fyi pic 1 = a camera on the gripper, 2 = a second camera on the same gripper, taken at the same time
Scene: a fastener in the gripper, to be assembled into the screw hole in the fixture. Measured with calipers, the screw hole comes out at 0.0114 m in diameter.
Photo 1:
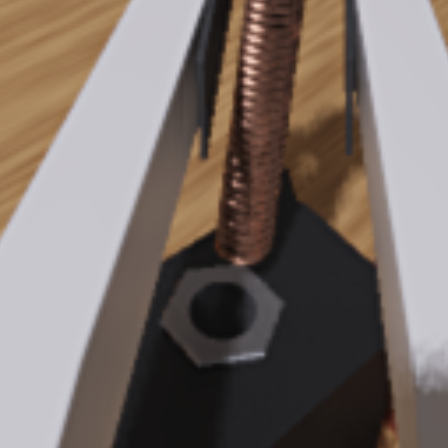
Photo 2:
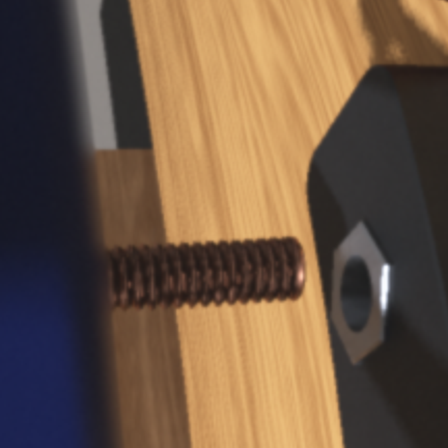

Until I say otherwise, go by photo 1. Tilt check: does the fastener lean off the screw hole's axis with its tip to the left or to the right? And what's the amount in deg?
right, 2.2°
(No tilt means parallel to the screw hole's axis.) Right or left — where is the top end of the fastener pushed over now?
It is pushed over to the left.
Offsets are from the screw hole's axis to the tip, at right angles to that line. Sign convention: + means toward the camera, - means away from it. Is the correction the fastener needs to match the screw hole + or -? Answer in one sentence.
The correction is +.
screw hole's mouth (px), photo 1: [223, 309]
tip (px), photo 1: [242, 243]
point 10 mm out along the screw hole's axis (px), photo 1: [231, 261]
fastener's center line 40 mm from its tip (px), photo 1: [270, 41]
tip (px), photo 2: [295, 268]
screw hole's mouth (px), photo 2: [355, 293]
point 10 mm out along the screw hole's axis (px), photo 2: [292, 296]
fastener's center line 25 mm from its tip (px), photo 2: [131, 277]
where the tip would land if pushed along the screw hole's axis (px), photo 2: [341, 266]
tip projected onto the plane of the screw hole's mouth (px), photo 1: [236, 279]
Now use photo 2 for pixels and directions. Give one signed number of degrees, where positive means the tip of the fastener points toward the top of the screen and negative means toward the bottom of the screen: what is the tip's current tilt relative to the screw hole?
1.8
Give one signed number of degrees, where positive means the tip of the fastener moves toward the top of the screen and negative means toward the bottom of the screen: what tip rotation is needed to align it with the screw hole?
-1.8
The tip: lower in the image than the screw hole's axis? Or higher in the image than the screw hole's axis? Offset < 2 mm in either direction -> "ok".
higher
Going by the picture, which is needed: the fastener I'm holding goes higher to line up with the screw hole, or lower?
lower
